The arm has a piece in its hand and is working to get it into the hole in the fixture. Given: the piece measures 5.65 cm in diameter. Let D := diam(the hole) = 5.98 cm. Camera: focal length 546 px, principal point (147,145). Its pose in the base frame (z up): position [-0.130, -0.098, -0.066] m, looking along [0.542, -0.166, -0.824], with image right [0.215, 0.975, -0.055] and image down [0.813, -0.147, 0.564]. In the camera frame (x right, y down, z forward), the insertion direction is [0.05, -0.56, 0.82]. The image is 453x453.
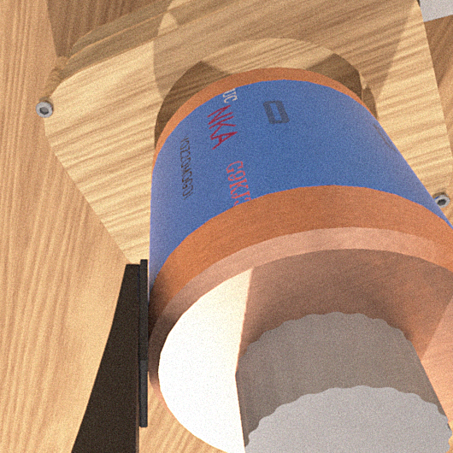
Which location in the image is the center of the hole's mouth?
(263,141)

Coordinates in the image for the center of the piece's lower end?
(264,168)

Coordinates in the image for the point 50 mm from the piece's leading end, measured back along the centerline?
(310,328)

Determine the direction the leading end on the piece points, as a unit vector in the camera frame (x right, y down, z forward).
[0.02, -0.52, 0.86]

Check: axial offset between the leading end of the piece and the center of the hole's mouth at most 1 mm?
No

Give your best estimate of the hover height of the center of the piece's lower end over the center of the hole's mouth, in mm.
13 mm

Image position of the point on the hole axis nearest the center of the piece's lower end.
(270,169)

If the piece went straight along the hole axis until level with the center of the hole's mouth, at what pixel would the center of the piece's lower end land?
(258,139)

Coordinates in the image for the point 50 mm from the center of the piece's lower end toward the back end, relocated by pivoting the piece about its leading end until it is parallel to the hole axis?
(298,339)

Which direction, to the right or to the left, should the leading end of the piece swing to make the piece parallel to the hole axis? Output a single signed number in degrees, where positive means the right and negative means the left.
+3

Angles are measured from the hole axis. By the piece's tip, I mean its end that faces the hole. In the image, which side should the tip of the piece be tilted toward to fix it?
Right

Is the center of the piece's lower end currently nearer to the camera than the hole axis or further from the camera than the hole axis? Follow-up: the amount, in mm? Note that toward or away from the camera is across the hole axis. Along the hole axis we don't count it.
Nearer, 1 mm

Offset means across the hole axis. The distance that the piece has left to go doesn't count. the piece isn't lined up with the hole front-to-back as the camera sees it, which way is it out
forward, toward the camera

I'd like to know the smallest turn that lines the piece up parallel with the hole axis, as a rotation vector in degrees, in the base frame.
[3, 3, 0]

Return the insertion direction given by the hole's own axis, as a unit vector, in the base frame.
[0.00, 0.00, -1.00]

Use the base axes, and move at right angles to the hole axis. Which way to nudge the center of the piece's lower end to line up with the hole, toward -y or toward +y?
+y

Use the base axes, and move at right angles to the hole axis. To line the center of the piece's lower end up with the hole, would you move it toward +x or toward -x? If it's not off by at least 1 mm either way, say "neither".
neither

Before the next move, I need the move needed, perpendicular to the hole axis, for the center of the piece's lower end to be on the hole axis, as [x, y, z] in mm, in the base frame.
[0.7, 1.4, 0.0]

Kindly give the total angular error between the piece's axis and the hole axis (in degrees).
4°
